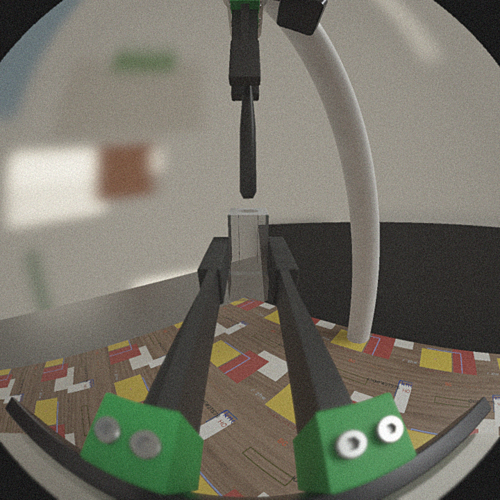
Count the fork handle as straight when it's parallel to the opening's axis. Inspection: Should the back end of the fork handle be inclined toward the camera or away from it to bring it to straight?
The back end should be inclined 13° toward the camera.
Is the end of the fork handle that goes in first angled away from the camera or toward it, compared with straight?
toward
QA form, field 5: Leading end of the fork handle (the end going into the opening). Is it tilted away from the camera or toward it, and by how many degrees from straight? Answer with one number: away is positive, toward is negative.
-13°
